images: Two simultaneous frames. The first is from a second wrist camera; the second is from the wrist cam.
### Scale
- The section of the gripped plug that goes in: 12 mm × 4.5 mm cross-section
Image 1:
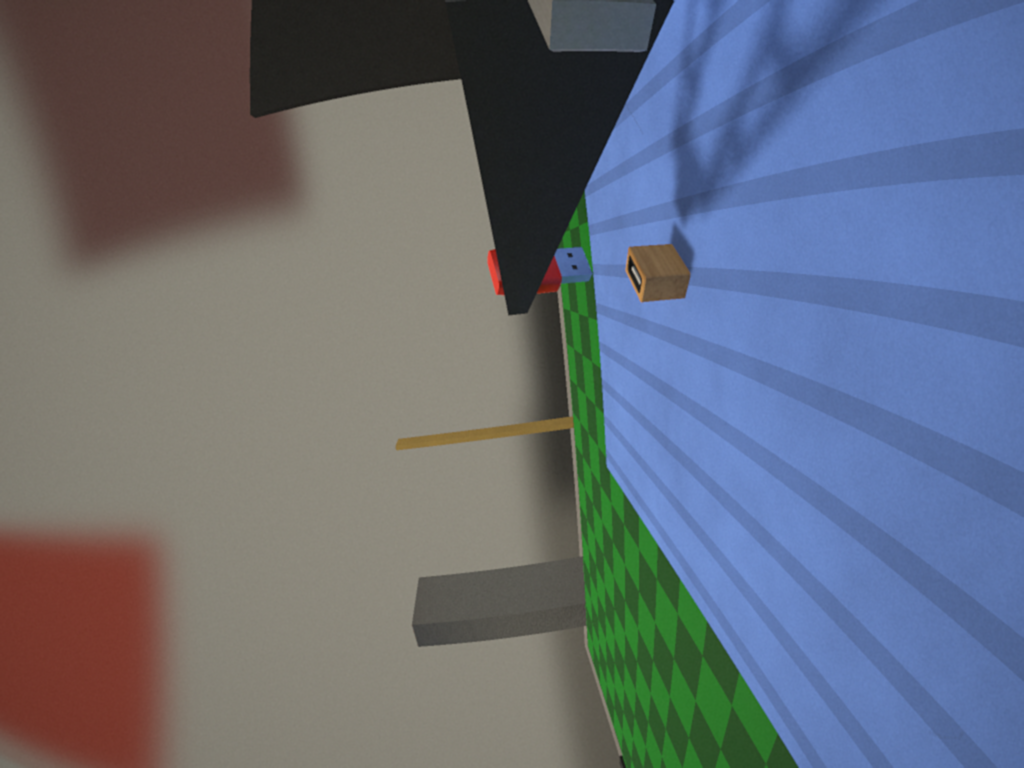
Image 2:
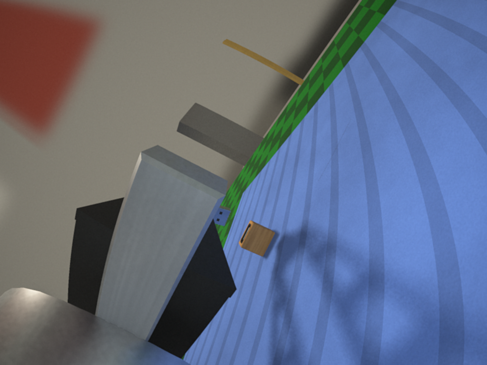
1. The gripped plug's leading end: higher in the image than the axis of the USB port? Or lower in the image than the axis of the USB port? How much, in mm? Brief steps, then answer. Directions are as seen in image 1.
Leading end at [585, 263], USB port at [634, 274]
Gap along the axis ≈ 16.8 mm
Pushed straight in, it lands at [631, 260]
Its miss has a component of 14.1 px up in the image
Scale that way ≈ 2.8 px/mm
Offset = 14.1 / 2.8 = 5.0 mm
Answer: 5.0 mm higher

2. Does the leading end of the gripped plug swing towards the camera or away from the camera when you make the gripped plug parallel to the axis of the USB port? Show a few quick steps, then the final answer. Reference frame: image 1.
If it were straight, the gripped plug would be seen about 77° from end-on
It's seen about 66° from end-on
Its back end leans 77 - 66 = 11° towards the camera, so its leading end points away from the camera
Answer: towards

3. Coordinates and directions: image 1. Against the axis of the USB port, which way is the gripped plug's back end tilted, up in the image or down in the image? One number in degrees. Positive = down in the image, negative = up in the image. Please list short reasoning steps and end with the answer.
Leading end at [585, 263]
30 mm back along its center line: [502, 271]
If it were straight, that would be at [500, 272]
The difference has a component of 0.7 px up in the image
At about 2.94 px/mm, that's 0.7 / 2.94 = 0.2 mm
Its back end leans asin(0.2 / 30) = 0° that way
Answer: 0

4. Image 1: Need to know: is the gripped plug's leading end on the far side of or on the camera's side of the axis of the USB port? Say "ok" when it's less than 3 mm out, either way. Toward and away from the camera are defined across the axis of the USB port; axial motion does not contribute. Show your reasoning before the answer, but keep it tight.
Image 1: leading end at [585, 263], USB port at [634, 274]
Image 2: leading end at [227, 217], USB port at [245, 233]
Let g be the gap along the axis, d the offset away from image 1's camera, and s the offset downward in image 1
s ≈ -5.0 mm
In image 1 it looks 16.7 mm out along the axis: 0.95 g + 0.32 d = 16.7
In image 2 it looks -4.5 mm across the axis (down is positive): -0.86 d + 0.51 s = -4.5
Solving: g = 16.8 mm, d = 2.3 mm
Answer: ok

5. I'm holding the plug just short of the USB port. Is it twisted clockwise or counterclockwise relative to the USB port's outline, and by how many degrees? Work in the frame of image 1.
Clockwise, 17 degrees.

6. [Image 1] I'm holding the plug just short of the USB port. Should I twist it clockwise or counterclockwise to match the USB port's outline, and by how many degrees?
Counterclockwise, 17 degrees.
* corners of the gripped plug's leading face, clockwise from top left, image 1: [582, 246], [592, 273], [589, 281], [578, 254]
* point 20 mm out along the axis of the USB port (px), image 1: [579, 278]
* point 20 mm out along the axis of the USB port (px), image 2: [219, 221]
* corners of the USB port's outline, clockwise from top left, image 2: [249, 224], [250, 225], [242, 242], [240, 240]
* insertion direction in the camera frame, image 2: [0.88, 0.45, 0.15]
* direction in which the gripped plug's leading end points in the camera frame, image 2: [0.91, 0.31, 0.27]
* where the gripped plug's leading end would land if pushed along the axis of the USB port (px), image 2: [249, 227]

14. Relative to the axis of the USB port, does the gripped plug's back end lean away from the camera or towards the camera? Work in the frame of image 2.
towards
